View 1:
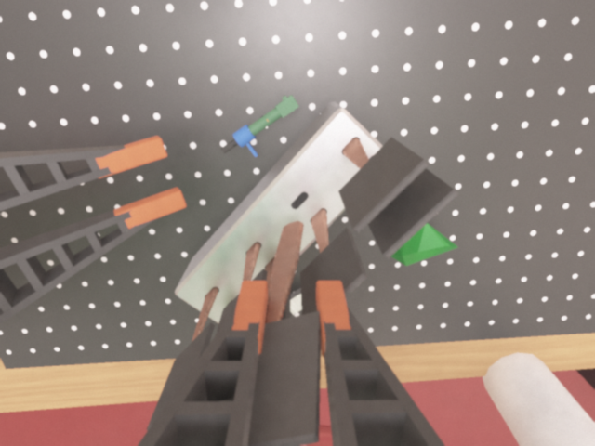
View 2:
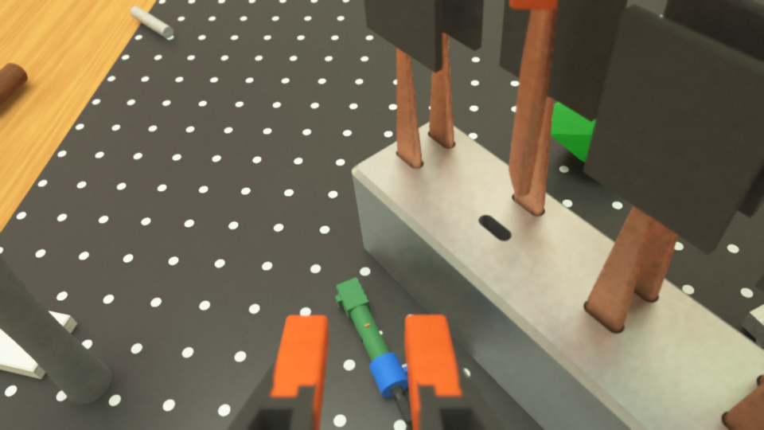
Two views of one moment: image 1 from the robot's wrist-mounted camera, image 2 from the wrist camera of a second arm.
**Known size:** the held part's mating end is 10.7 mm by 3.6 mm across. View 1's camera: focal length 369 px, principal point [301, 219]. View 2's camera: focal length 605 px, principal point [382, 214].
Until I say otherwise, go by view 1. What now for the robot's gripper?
Swing the held part's tail end 4.9° right, pivoting on its leading end. Twist it 29.7° counterclockwise, as seen from its tail end. Move the held part 3 mm right and 5 mm toward the camera. Then push it straight in.
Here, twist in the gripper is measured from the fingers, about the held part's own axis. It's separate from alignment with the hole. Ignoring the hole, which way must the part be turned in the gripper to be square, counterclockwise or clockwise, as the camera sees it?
It must be turned clockwise in the gripper.
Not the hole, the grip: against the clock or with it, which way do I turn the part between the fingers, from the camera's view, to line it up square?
with
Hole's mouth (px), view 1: [299, 200]
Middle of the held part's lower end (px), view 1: [293, 223]
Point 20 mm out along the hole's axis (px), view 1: [300, 214]
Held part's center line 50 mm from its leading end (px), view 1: [282, 277]
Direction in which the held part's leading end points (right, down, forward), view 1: [0.06, -0.38, 0.92]
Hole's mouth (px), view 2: [494, 227]
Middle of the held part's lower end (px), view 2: [517, 188]
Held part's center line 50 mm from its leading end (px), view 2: [541, 31]
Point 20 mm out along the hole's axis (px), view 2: [499, 180]
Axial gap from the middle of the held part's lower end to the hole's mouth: 21 mm
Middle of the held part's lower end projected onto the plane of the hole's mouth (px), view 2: [511, 237]
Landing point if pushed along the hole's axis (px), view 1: [293, 209]
